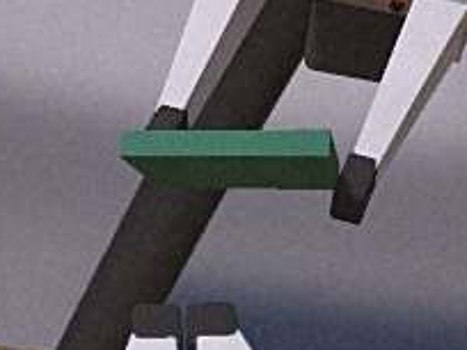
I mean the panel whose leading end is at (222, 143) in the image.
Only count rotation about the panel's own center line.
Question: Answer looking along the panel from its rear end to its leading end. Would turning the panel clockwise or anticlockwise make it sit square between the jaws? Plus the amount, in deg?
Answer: Anticlockwise, 15°
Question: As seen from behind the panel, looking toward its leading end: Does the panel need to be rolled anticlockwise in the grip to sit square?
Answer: Yes
